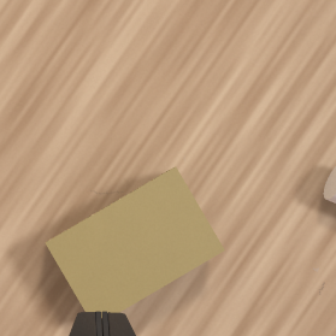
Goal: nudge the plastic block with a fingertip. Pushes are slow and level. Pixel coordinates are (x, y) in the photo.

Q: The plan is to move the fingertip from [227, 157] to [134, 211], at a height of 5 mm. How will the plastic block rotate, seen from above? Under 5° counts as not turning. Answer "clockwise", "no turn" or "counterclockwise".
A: counterclockwise
